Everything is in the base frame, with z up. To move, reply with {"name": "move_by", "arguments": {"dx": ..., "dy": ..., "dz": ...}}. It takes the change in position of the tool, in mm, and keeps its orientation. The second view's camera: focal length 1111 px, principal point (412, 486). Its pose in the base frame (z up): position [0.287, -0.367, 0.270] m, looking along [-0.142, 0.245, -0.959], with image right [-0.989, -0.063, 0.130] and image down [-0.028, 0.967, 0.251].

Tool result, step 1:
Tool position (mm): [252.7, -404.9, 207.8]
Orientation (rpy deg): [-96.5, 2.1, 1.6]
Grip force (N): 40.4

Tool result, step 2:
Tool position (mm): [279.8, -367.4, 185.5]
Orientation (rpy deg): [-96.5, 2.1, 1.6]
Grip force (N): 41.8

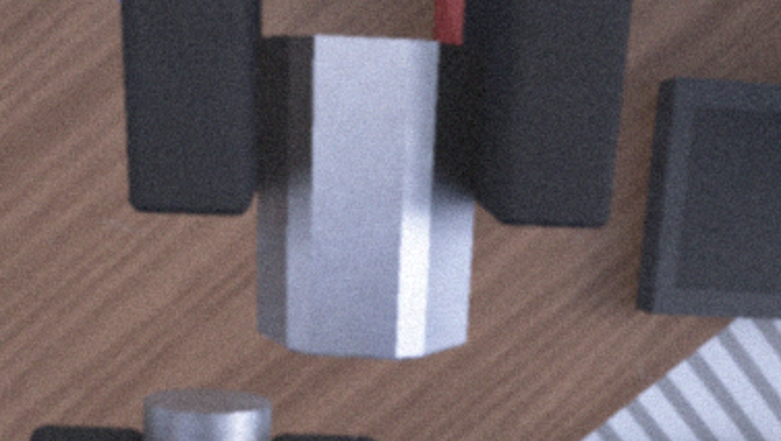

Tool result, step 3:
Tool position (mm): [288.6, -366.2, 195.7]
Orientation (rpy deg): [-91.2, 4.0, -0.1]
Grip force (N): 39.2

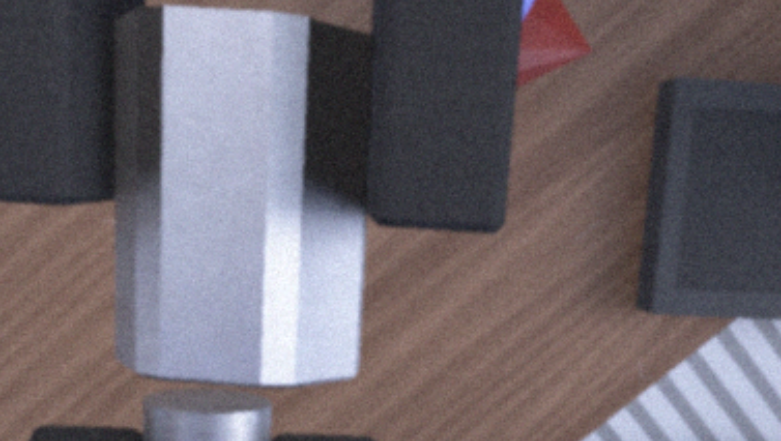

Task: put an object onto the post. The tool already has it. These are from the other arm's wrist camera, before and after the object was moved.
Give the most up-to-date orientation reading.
[-91.2, 4.0, -0.1]
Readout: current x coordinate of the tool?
288.6 mm
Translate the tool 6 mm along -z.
{"name": "move_by", "arguments": {"dx": 0.0, "dy": 0.0, "dz": -6.0}}
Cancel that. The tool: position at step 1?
[252.7, -404.9, 207.8]
